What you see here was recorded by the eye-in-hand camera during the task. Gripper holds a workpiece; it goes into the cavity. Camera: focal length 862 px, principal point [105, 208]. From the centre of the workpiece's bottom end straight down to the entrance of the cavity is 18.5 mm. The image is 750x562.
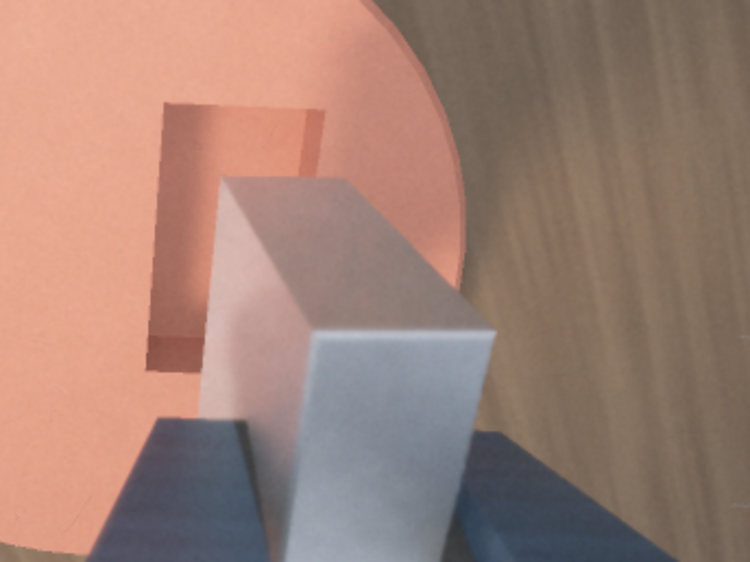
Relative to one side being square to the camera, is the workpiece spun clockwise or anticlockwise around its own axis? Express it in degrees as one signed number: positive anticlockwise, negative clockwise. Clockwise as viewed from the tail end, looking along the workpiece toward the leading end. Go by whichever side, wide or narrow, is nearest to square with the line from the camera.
-30

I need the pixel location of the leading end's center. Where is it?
[265, 310]

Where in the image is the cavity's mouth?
[229, 248]

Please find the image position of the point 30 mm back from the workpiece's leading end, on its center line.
[354, 483]

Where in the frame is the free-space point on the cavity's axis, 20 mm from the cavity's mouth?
[250, 321]

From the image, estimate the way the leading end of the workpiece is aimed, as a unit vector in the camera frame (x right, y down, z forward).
[-0.08, -0.37, 0.93]

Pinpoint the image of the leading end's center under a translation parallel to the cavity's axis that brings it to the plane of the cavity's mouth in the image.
[244, 244]

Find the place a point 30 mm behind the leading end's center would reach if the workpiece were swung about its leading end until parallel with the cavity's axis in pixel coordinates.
[322, 483]
